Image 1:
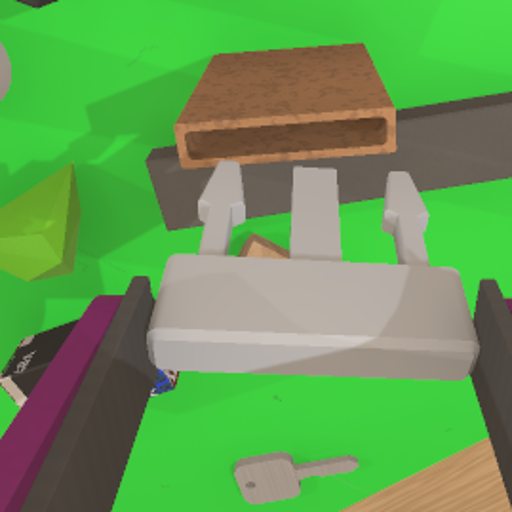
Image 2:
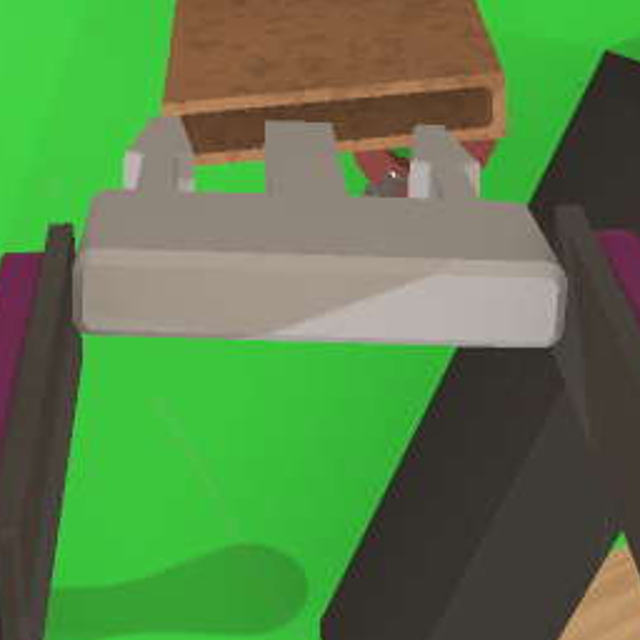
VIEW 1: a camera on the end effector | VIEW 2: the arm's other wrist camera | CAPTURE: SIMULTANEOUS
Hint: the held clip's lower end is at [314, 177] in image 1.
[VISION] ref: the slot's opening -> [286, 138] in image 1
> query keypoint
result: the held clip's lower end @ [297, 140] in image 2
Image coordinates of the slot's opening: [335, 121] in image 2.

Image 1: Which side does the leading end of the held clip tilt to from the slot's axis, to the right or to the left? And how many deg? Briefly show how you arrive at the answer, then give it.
Leading end at [314, 177]
30 mm back along its center line: [314, 299]
If it were straight, that would be at [319, 267]
The difference has a component of 4.4 px to the left
At about 7.4 px/mm, that's 4.4 / 7.4 = 0.6 mm
Its rear end leans asin(0.6 / 30) = 1° that way, so its leading end points to the right
Answer: right, 1 degree

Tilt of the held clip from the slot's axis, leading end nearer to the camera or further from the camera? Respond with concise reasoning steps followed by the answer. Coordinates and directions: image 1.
If it were straight, the held clip would be seen about 24° from end-on
It's seen about 34° from end-on
Its rear end leans 34 - 24 = 10° further from the camera, so its leading end points nearer to the camera
Answer: nearer

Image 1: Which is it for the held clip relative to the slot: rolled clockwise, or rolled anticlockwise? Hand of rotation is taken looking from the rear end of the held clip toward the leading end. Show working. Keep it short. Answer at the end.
Across its leading end, its midline runs from [218, 171] to [407, 182]
Matched to the slot, that would run from [219, 183] to [408, 171]
So it's rolled about 8° clockwise
Answer: clockwise

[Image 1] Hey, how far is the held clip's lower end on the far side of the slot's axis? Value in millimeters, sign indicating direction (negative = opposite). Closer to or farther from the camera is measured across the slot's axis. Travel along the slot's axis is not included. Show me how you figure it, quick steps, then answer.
Image 1: leading end at [314, 177], slot at [286, 138]
Image 2: leading end at [297, 140], slot at [335, 121]
Let g be the gap along the axis, d the offset away from image 1's camera, and s the offset to the right in image 1
s ≈ 4.9 mm
In image 1 it looks 6.5 mm out along the axis: 0.34 g + 0.94 d - 0.06 s = 6.5
In image 2 it looks 1.7 mm out along the axis: 0.49 g - 0.87 d - 0.09 s = 1.7
Solving: g = 10.5 mm, d = 3.4 mm
Answer: +3.4

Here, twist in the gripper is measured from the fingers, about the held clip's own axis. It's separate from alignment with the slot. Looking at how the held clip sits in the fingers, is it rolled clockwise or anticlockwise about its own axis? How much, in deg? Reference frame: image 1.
clockwise, 4 degrees
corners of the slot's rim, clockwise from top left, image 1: [183, 132], [387, 116], [387, 144], [188, 160]
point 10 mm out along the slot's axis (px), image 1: [286, 158]
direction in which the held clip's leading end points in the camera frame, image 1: [-0.02, -0.62, 0.78]
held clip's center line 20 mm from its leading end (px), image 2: [307, 208]
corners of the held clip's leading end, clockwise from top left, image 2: [149, 115], [446, 125], [443, 164], [148, 155]
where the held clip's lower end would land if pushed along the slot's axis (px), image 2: [294, 96]
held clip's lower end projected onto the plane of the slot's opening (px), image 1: [312, 155]

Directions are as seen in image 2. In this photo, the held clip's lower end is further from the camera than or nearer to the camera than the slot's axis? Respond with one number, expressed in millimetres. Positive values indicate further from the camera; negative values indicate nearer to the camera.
-3.8
